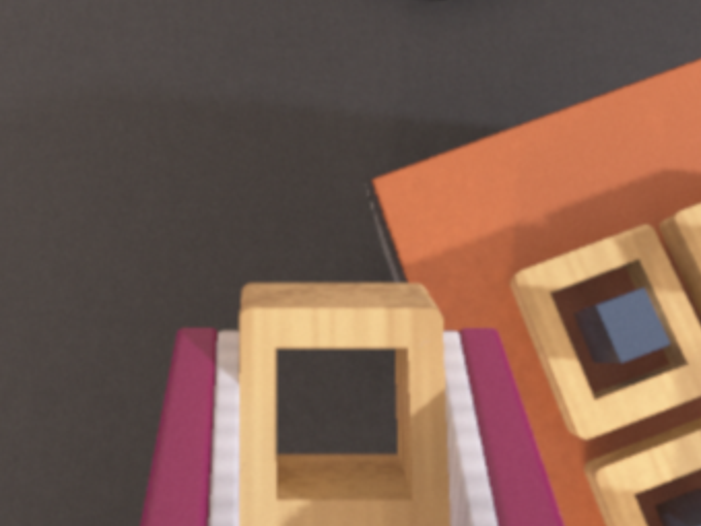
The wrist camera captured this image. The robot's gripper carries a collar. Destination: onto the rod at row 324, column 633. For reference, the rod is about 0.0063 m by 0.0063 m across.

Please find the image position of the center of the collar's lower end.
[335, 385]
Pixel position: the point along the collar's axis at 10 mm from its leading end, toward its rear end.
[342, 418]
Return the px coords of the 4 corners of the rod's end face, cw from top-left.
[596, 305], [644, 287], [670, 344], [621, 362]
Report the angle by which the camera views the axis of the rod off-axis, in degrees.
10.3°
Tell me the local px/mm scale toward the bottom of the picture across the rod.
9.5
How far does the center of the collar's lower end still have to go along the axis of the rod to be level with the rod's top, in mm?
Unclear from nearly end-on: probably 8 to 24 mm. A look from the side would settle it.
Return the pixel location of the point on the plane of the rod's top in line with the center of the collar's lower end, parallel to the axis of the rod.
[345, 382]
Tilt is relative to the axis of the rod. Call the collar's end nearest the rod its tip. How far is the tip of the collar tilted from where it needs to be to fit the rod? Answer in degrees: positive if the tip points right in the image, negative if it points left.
-6.9°
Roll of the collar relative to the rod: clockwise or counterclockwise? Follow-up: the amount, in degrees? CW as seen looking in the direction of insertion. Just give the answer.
clockwise, 18.8°
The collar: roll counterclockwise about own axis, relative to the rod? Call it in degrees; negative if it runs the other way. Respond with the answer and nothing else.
-18.8
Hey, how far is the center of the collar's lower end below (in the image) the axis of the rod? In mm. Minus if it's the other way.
6
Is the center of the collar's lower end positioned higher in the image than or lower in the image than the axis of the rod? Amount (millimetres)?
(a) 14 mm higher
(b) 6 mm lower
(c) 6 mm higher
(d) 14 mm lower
b
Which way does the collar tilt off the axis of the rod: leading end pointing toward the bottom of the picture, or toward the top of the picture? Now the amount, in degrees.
up, 15.3°
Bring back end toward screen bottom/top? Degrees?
Toward screen top, 15.3°
